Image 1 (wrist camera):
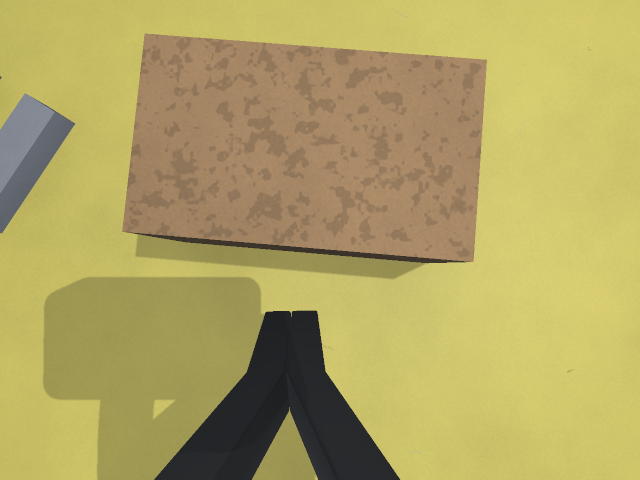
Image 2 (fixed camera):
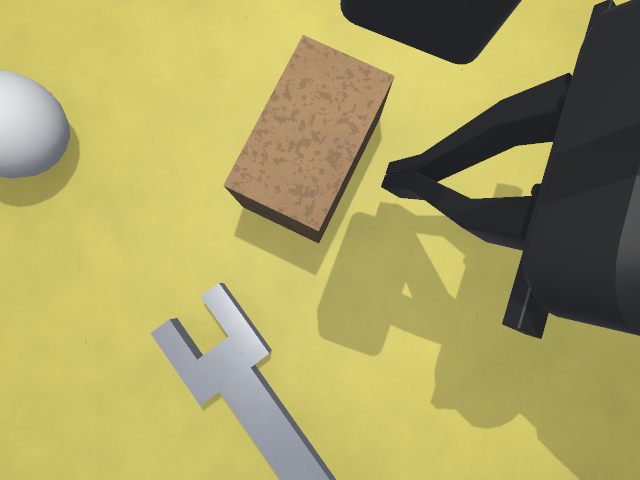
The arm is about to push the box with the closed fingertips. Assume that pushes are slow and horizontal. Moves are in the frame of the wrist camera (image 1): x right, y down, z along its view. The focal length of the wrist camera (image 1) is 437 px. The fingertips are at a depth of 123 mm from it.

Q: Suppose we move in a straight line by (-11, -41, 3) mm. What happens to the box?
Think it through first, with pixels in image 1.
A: The push goes from (292, 331) to (255, 186).
In image 1, it goes mostly up.
The center of mass is at (309, 167). Projected to the push's height, it's at (308, 159).
The push's line passes left of the center of mass.
Pushing up, left of the center of mass, turns it clockwise.
Answer: It slides, and turns clockwise by about 20° (seen from above).

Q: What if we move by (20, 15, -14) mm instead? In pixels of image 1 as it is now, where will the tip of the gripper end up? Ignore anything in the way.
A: (370, 404)

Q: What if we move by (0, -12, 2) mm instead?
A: (293, 287)

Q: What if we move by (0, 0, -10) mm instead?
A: (290, 339)

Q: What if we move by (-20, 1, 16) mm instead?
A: (233, 324)

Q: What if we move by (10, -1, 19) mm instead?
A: (326, 317)

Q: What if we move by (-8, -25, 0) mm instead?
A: (264, 243)
